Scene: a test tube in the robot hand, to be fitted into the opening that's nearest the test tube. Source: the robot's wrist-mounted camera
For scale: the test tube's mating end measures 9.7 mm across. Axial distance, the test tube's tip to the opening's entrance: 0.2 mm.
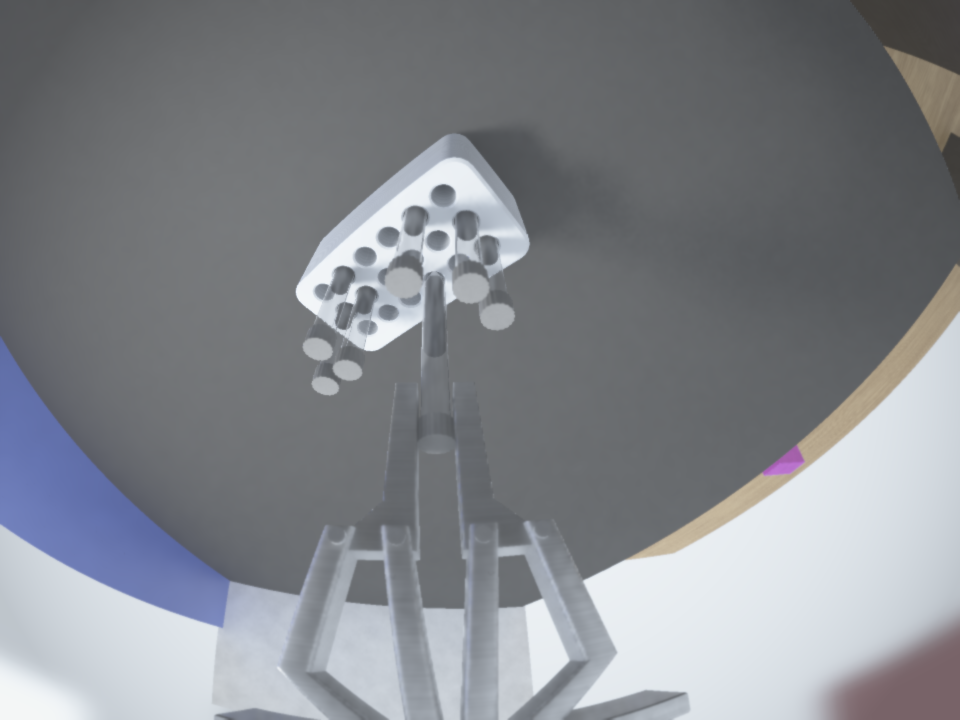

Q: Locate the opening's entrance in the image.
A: (434,281)
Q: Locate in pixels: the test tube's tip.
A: (434,273)
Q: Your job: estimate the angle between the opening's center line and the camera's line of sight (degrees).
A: 34
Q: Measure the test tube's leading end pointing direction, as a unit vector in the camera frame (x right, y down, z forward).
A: [-0.08, -0.74, 0.67]
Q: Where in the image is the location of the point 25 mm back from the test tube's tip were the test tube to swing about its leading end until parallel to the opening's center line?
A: (432,306)
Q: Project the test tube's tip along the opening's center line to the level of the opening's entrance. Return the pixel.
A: (434,272)
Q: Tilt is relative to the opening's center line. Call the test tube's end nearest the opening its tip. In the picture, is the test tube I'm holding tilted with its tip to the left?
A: Yes
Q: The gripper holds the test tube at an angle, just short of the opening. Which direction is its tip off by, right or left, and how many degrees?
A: Left, 2 degrees
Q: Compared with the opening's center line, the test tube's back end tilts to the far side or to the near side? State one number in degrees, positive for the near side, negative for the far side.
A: -1
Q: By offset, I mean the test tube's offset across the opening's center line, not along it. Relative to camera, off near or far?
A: Near
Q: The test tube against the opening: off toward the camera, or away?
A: toward the camera
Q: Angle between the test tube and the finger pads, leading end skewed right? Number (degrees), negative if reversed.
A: 0
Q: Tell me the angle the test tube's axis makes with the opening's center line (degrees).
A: 2
